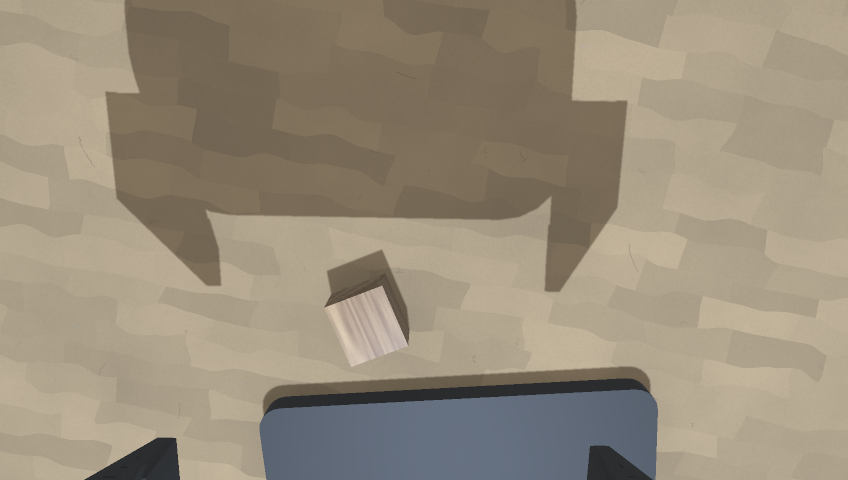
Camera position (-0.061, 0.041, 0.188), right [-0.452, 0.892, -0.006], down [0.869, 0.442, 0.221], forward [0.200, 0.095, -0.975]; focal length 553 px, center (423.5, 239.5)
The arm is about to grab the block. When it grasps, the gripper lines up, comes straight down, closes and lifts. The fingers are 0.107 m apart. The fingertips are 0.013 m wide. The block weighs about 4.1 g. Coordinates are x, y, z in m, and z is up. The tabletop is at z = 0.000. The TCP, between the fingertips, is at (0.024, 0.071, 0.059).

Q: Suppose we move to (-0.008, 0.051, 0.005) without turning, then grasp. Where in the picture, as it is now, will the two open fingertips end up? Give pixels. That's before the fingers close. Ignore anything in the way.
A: (227, 266) and (539, 272)

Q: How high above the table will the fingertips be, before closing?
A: 0.005 m

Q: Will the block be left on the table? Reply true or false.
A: true
